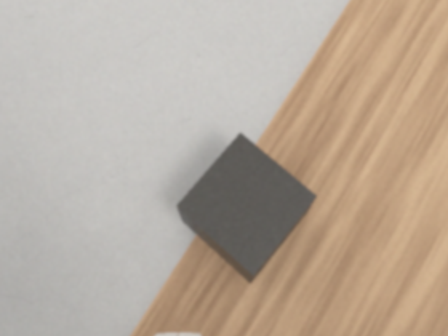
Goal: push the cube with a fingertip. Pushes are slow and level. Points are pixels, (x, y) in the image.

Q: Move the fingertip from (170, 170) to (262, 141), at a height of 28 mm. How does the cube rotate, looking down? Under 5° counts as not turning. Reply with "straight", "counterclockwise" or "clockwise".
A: clockwise
